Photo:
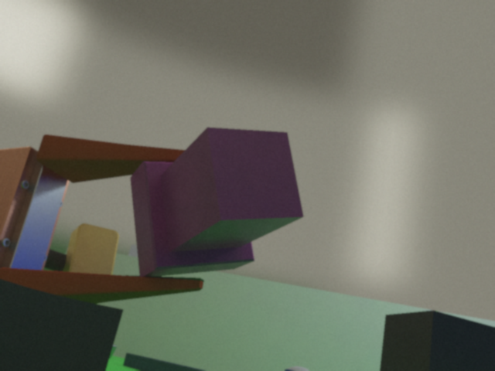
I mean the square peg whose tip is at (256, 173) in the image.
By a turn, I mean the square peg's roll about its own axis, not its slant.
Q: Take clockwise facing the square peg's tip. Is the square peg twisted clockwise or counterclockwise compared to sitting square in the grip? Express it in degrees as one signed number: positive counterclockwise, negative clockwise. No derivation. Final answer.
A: 18

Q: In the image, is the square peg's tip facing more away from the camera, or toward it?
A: toward
